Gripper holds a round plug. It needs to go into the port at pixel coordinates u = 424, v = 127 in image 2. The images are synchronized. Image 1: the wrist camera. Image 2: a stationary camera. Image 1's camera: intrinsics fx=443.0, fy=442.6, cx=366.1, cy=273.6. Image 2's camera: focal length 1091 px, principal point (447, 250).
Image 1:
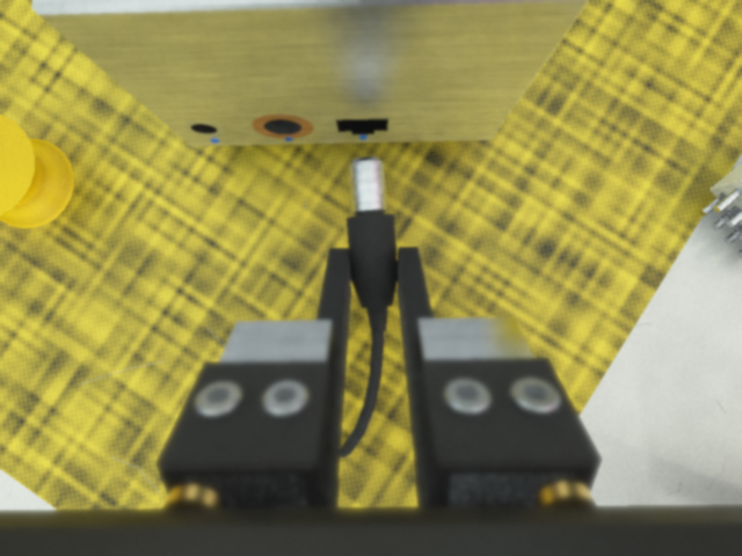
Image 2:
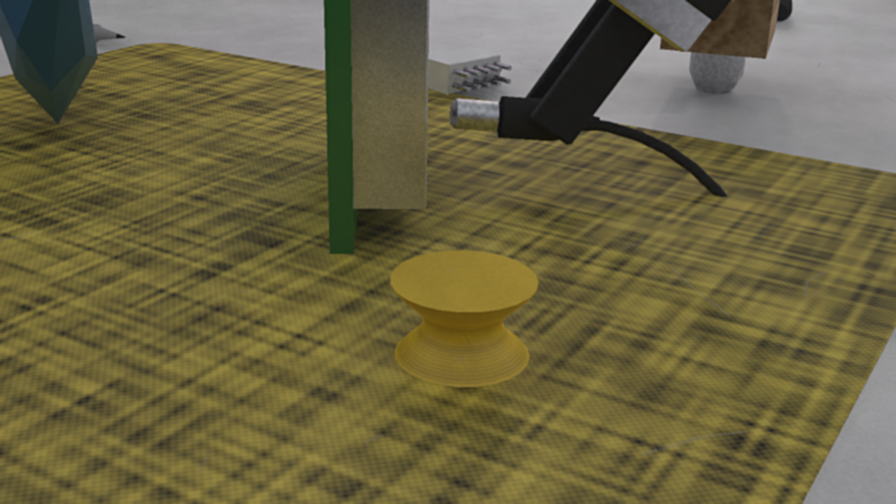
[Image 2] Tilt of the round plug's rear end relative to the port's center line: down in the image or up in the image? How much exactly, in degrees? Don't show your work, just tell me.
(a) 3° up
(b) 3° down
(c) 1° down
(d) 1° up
b
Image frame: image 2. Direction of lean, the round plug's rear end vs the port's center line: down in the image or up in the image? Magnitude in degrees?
down, 3°
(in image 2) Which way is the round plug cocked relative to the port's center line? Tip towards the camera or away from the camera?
towards
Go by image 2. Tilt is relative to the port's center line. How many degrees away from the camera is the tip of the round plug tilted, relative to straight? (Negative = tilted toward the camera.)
-5°
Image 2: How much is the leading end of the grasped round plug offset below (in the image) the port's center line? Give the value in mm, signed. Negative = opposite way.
-3.8
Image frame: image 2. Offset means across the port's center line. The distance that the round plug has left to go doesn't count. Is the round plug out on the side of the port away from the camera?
Yes
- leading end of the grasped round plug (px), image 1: (365, 159)
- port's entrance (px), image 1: (283, 127)
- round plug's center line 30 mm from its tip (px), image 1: (375, 282)
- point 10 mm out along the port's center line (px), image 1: (283, 167)
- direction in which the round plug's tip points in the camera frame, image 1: [-0.08, -1.00, -0.01]
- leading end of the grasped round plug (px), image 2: (450, 113)
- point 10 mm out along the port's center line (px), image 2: (462, 127)
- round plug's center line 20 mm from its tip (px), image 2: (521, 118)
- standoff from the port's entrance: 7.9 mm
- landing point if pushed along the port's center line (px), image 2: (422, 113)
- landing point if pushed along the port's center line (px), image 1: (365, 128)
